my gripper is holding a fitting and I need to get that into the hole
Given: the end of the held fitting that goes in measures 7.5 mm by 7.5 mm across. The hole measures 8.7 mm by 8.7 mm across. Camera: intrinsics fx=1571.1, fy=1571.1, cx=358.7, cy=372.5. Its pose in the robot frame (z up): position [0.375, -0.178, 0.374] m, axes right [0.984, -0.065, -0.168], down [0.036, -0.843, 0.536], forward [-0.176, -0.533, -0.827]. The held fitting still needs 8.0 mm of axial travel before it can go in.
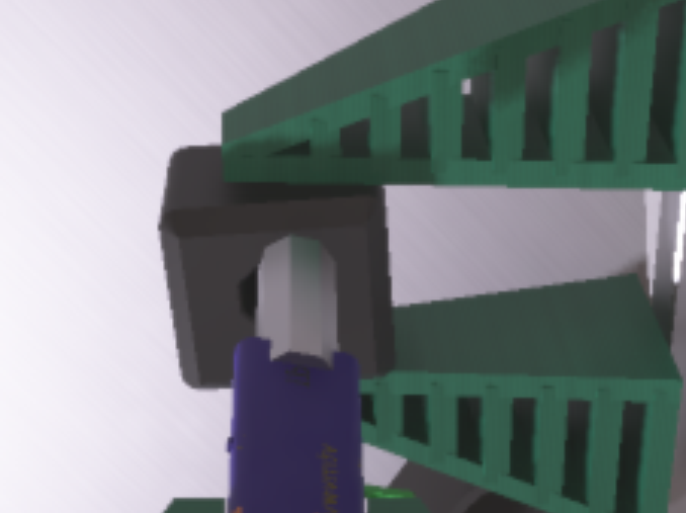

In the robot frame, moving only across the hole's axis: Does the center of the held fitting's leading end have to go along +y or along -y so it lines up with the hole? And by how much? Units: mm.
8.6 mm -y
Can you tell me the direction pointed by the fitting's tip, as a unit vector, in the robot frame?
[-0.19, 0.16, -0.97]
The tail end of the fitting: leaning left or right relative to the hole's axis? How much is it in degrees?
0.5° right
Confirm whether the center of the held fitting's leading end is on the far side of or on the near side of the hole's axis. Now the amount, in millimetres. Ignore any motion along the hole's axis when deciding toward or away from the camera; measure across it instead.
8.9 mm to the near side
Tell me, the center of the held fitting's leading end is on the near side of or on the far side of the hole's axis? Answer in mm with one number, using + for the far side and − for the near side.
-8.9
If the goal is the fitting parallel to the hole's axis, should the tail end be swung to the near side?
Yes
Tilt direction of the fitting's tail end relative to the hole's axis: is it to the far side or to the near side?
Far side
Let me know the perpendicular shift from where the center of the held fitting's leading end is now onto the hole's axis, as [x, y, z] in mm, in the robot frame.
[-2.6, -8.6, 0.2]
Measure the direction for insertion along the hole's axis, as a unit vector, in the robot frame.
[-0.19, 0.03, -0.98]
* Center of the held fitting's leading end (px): (296, 264)
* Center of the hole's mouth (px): (280, 297)
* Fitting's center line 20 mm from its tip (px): (296, 391)
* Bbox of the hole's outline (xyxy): [241, 262, 320, 330]
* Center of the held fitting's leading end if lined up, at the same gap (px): (279, 335)
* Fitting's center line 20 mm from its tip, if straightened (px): (295, 370)
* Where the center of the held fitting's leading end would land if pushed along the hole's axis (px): (297, 227)
